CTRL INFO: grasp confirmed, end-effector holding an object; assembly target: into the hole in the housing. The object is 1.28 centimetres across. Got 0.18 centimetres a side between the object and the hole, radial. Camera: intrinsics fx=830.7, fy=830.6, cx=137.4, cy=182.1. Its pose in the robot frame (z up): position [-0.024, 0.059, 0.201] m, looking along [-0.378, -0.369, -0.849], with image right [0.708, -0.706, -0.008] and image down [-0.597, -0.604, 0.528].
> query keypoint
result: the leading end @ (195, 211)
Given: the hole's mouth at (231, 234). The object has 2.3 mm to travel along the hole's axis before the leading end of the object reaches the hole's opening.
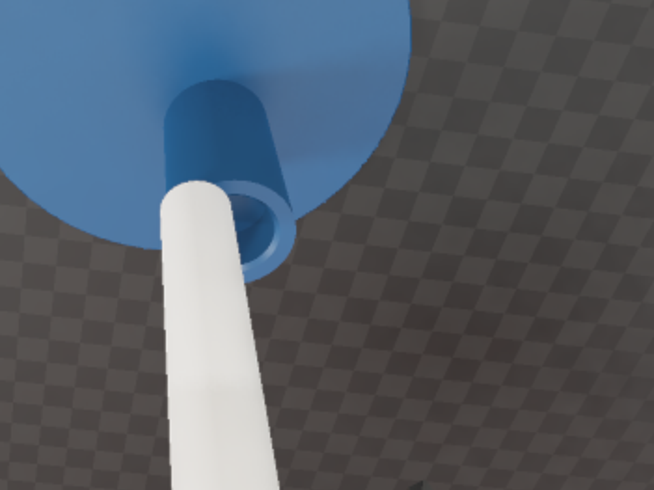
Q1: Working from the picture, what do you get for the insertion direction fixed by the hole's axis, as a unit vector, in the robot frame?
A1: [0.00, 0.00, -1.00]

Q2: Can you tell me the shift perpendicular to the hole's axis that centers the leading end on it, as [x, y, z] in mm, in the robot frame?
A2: [0.2, -9.9, 0.0]

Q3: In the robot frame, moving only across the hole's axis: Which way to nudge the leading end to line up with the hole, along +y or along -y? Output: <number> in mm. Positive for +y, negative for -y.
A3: -9.9
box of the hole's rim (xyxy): [188, 198, 275, 269]
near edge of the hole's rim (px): (227, 198)
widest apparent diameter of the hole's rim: 87 px
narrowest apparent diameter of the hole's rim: 70 px

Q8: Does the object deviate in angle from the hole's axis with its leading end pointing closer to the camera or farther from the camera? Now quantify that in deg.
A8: 0°

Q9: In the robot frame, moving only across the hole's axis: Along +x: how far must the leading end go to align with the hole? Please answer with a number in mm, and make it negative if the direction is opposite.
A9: 0.2
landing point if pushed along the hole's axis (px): (195, 203)
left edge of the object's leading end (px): (160, 215)

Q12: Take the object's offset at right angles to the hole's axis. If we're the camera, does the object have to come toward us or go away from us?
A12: away from us

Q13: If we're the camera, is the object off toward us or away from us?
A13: toward us
